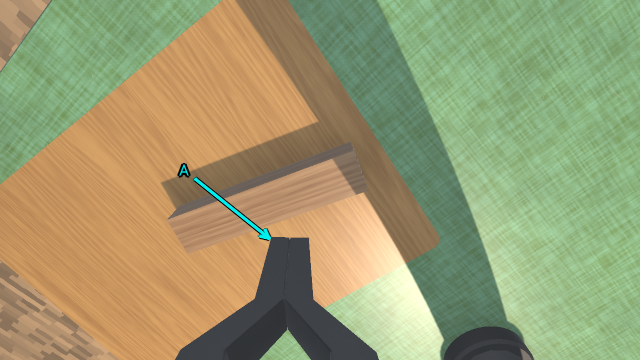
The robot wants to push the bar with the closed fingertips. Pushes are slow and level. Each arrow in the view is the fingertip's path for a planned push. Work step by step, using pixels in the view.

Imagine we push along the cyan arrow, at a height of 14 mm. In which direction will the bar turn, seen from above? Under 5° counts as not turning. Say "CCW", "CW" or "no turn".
Center of mass: (268, 198)
Path: (195, 179) to (268, 238)
Looking along the push, its line passes 29 mm right of the center of mass.
Pushing on the right turns it counterclockwise.
Answer: CCW
